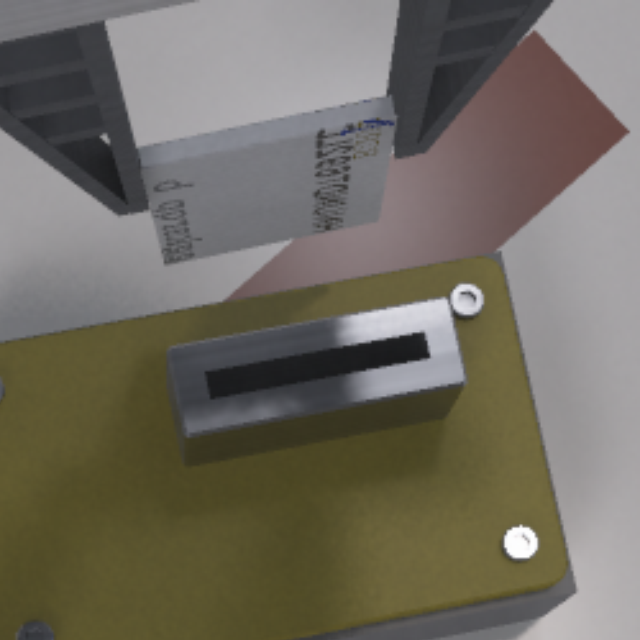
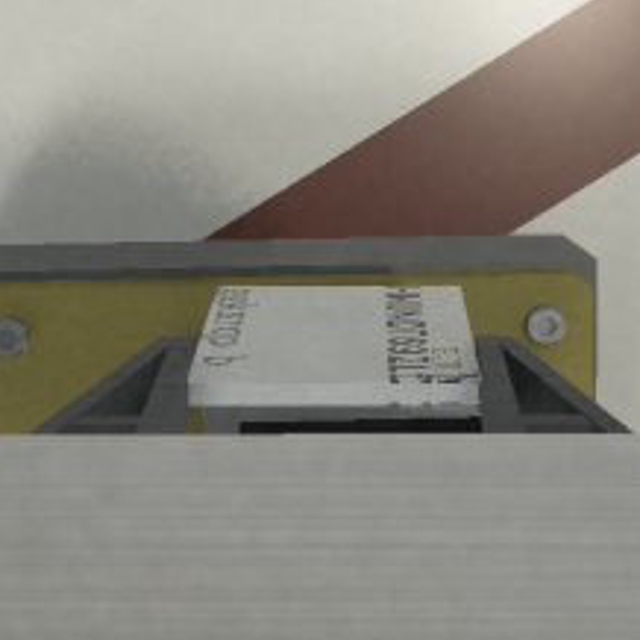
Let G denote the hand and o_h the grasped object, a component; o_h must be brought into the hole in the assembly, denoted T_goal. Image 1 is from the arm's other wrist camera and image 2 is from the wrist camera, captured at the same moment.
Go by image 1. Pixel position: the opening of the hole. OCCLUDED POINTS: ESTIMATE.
(318, 365)
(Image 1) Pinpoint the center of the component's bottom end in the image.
(270, 234)
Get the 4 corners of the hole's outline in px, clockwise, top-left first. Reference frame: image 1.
(204, 371), (424, 331), (430, 358), (210, 399)
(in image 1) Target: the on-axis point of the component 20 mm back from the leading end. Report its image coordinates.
(268, 174)
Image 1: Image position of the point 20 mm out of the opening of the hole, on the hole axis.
(335, 303)
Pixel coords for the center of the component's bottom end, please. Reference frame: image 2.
(338, 296)
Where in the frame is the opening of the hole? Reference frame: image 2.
(363, 434)
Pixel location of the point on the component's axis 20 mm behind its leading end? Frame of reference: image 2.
(336, 352)
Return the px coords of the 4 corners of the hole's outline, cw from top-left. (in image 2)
(239, 422), (486, 416), (486, 446), (240, 453)
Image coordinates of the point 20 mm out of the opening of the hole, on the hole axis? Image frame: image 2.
(382, 490)
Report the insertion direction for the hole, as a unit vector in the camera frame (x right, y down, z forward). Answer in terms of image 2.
[-0.06, -0.12, 0.99]
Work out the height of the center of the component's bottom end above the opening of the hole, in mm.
2
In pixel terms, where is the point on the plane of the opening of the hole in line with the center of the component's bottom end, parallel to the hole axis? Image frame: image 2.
(337, 292)
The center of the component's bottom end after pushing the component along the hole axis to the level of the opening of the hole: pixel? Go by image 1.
(268, 242)
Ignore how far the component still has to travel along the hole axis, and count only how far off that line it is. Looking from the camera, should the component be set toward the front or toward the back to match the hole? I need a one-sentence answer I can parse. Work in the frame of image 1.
It should be set toward the front.
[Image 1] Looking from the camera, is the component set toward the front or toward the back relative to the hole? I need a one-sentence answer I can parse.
It is set toward the back.
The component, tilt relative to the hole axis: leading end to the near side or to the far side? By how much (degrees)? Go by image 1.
6° to the far side
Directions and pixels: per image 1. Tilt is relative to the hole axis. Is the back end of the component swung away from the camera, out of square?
No
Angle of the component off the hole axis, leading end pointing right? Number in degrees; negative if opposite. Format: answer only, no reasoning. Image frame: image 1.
3
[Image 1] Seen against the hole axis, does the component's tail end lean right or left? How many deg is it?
3° left
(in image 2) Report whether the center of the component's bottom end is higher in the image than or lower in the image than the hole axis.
higher
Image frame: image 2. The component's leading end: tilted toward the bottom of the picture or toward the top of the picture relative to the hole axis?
up
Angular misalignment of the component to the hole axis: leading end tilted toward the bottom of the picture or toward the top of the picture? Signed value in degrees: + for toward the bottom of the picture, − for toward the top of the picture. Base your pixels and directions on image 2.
-4
